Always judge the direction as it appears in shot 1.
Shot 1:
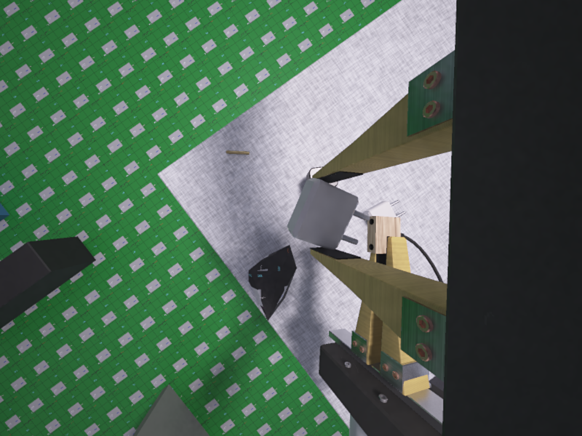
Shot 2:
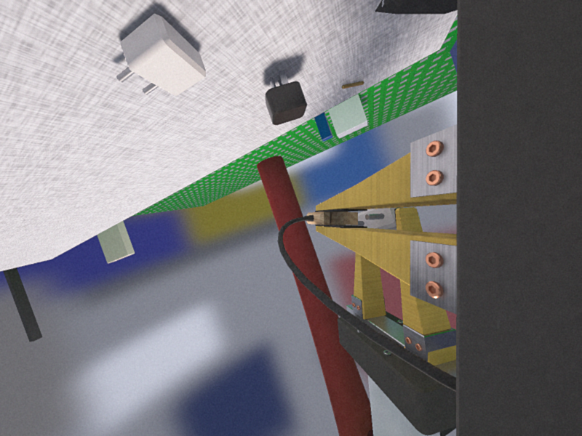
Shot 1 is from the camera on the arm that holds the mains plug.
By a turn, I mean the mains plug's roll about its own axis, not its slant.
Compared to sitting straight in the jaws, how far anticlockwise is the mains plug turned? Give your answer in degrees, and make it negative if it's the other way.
-14
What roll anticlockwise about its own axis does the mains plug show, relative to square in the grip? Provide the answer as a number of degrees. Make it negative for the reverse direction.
-14
